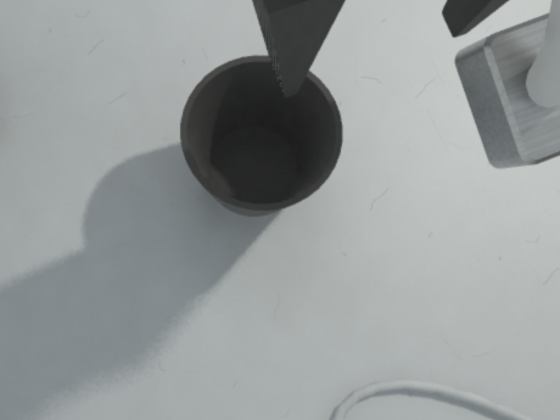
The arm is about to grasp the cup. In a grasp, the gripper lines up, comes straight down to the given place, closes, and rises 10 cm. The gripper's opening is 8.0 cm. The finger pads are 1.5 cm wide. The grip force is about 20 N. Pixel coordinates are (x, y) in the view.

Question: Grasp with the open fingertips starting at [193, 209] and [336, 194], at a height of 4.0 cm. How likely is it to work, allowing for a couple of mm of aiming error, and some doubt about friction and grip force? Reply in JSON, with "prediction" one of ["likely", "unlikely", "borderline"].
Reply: {"prediction": "borderline"}
